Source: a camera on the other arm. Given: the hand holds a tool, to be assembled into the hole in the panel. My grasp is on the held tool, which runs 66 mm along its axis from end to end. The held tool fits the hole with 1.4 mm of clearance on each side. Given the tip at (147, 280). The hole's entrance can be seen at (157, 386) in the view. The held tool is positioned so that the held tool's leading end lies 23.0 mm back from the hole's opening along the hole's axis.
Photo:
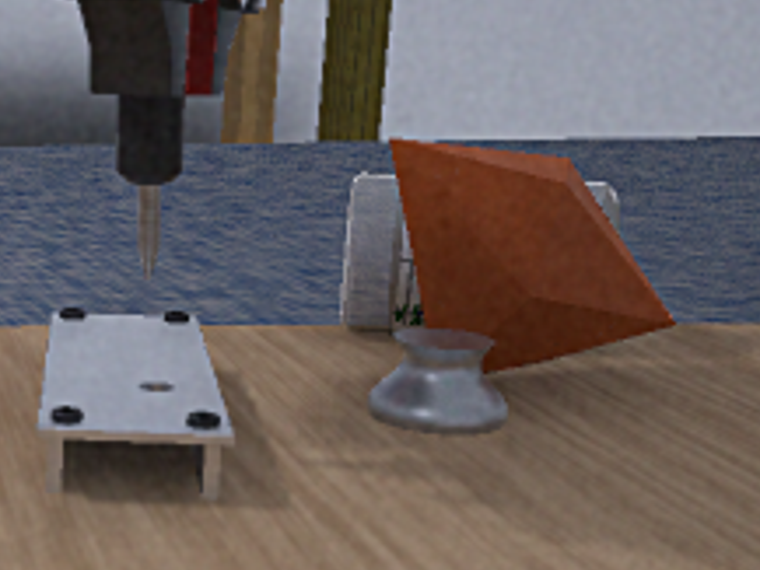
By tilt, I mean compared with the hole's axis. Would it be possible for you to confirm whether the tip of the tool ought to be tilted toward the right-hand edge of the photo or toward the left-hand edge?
It ought to be tilted toward the left-hand edge.

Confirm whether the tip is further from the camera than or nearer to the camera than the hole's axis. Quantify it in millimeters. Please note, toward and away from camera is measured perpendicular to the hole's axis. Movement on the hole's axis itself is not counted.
Unclear from this view: somewhere between 9.0 mm nearer and 4.0 mm further. I'd look again from closer, or from another side.
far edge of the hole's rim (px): (157, 382)
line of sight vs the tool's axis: 74.3 degrees
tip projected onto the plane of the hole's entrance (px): (142, 390)
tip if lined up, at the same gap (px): (163, 278)
